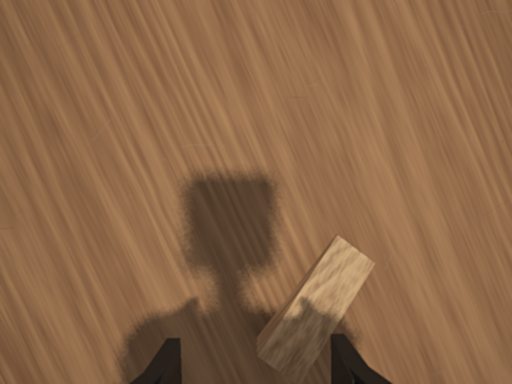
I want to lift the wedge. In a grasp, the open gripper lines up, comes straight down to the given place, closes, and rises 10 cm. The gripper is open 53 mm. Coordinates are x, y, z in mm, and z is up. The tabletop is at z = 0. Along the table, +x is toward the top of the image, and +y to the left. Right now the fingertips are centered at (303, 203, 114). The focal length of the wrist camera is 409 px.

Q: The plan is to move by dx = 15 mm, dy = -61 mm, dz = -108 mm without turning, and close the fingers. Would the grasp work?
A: No
